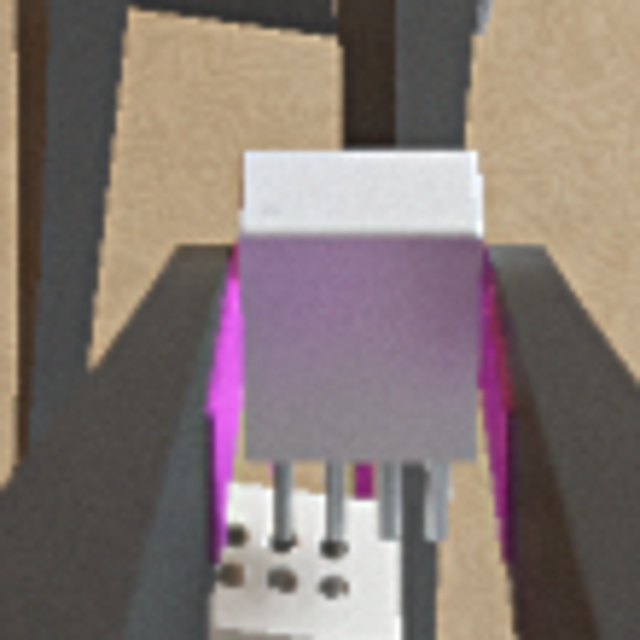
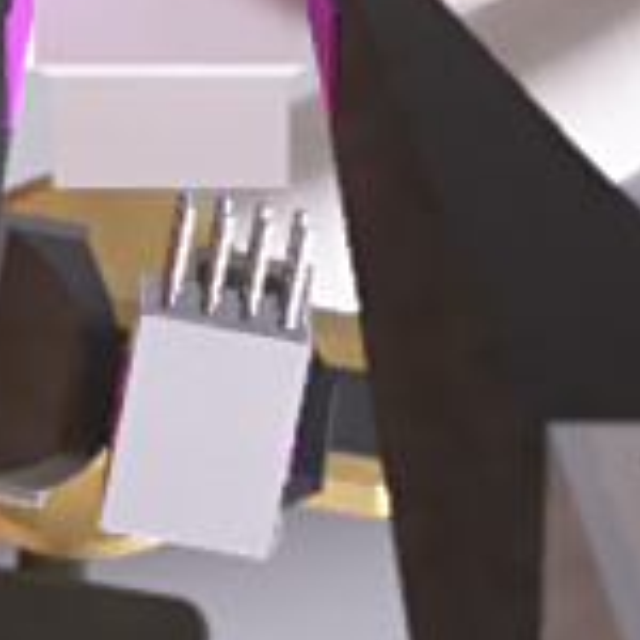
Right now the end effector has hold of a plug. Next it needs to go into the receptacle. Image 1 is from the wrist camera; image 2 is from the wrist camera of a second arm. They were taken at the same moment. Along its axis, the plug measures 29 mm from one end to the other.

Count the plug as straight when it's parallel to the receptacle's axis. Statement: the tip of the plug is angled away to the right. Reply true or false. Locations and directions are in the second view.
true
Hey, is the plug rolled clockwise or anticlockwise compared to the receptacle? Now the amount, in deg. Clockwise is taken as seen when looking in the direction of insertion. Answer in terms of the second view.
clockwise, 1°
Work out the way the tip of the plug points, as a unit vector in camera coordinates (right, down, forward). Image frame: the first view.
[0.02, 0.83, 0.56]
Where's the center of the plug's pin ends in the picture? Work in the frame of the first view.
(360, 515)
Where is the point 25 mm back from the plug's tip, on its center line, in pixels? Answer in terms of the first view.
(359, 240)
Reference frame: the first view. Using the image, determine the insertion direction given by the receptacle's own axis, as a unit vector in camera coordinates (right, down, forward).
[-0.17, 0.82, 0.55]
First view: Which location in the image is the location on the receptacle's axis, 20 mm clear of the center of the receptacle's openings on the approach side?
(307, 346)
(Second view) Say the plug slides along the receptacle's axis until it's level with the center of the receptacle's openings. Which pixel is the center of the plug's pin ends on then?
(245, 165)
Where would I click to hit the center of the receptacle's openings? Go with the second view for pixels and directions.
(170, 160)
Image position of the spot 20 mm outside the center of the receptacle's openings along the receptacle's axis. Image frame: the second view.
(170, 378)
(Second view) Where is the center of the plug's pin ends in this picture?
(245, 209)
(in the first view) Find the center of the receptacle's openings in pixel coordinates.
(256, 556)
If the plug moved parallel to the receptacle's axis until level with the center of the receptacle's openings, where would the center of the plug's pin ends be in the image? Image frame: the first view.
(350, 554)
